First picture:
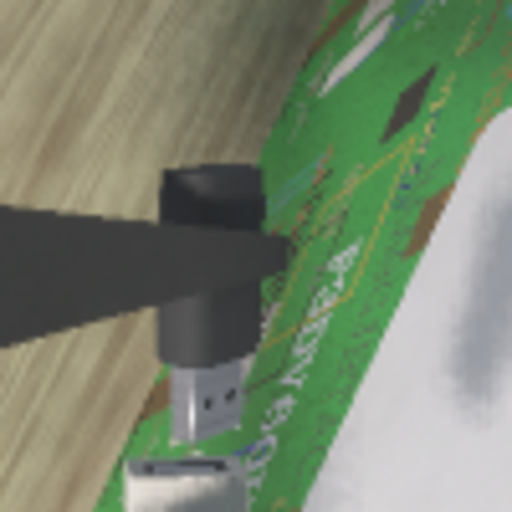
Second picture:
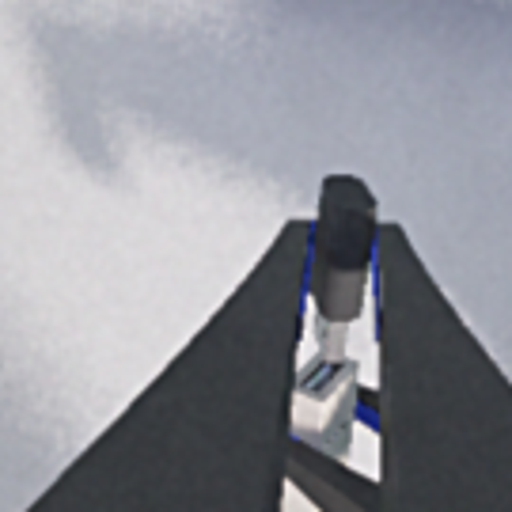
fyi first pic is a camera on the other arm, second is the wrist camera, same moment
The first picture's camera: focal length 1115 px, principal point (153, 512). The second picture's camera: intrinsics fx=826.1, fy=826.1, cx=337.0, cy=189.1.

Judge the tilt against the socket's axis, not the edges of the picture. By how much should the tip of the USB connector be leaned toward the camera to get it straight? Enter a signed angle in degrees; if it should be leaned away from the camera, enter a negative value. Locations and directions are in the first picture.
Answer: 3.2°
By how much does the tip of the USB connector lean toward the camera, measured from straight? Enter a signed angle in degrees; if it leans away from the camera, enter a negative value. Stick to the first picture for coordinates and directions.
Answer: -3.2°
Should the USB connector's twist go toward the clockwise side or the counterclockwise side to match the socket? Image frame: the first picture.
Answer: clockwise
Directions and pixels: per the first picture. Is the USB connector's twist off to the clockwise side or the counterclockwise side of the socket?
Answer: counterclockwise
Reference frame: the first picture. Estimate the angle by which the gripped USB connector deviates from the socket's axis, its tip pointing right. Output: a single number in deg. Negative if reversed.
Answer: -0.6
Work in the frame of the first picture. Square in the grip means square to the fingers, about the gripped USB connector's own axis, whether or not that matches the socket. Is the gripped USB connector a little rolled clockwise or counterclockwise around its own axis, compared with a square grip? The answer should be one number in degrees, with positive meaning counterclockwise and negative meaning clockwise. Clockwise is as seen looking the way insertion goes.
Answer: 16.6
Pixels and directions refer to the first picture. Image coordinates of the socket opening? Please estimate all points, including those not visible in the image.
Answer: (185, 466)
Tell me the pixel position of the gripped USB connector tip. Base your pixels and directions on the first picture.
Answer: (207, 432)
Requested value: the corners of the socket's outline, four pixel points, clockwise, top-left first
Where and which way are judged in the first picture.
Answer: (143, 463), (224, 460), (229, 470), (146, 473)
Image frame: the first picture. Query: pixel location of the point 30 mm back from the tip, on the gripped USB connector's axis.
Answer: (211, 234)
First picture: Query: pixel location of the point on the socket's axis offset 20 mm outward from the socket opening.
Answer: (186, 338)
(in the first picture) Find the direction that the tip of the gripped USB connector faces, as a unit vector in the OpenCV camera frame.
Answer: [0.00, 0.92, 0.39]
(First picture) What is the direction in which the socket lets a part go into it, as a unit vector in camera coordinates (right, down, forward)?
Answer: [0.00, 0.94, 0.34]
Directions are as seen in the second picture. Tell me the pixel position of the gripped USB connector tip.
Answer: (327, 346)
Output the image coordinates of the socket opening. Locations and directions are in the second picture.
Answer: (322, 374)
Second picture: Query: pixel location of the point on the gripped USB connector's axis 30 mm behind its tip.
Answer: (344, 229)
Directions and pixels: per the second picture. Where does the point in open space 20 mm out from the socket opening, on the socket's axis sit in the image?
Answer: (328, 297)
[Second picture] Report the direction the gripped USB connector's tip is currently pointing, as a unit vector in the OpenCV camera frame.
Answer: [-0.13, 0.90, 0.42]
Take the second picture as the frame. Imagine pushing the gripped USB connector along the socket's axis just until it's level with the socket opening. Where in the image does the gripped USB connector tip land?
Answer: (325, 364)
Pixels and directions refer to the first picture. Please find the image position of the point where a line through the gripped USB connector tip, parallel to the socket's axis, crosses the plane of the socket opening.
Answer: (206, 463)
